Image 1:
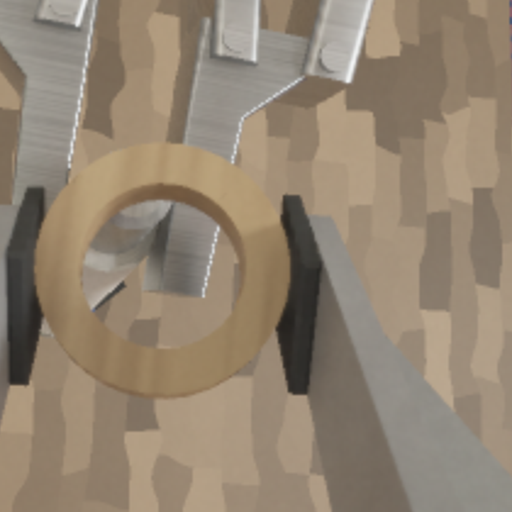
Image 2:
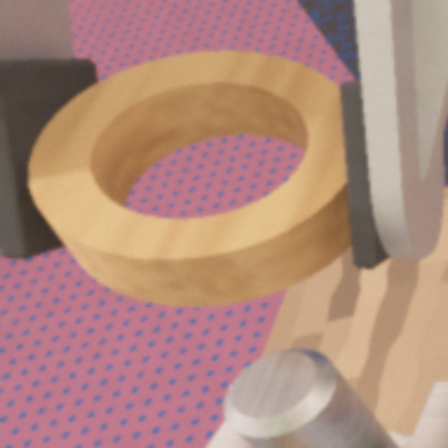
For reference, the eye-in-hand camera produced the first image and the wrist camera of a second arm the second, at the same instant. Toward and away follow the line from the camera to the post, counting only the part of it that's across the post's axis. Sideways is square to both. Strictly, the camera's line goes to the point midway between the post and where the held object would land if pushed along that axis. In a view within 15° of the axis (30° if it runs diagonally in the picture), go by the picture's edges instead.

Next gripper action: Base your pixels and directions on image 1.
Swing the held object's back end 10° to the right, pivoting on its leading end. Shift the held object 13.9 mm toward the top of the picture. Then push it straight on.
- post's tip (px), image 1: [134, 185]
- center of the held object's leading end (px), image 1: [161, 276]
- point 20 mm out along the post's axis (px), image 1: [164, 142]
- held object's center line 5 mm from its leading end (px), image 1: [162, 267]
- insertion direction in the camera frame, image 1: [-0.19, 0.25, 0.95]
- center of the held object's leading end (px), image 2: [229, 199]
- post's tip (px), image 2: [273, 384]
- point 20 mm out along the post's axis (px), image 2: [158, 254]
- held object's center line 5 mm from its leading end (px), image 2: [210, 163]
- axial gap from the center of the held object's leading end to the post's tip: 12.9 mm
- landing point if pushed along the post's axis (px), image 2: [292, 281]
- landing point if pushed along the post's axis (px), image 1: [141, 292]

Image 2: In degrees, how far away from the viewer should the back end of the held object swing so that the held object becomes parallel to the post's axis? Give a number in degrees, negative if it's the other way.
8

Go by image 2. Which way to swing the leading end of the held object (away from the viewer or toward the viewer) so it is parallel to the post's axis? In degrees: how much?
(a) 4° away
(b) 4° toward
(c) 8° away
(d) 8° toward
d
